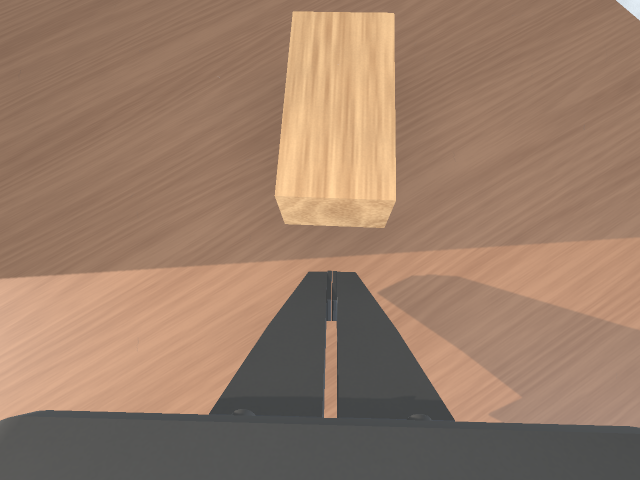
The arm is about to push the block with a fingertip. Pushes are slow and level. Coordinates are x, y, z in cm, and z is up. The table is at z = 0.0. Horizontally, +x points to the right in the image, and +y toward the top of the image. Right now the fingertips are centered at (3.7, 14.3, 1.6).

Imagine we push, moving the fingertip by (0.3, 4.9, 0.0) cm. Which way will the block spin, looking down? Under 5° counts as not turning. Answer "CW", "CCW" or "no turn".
no turn

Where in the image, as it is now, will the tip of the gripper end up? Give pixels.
(336, 166)

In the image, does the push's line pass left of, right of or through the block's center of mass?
Through it

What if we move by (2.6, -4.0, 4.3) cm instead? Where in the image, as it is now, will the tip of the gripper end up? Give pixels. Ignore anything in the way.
(442, 412)
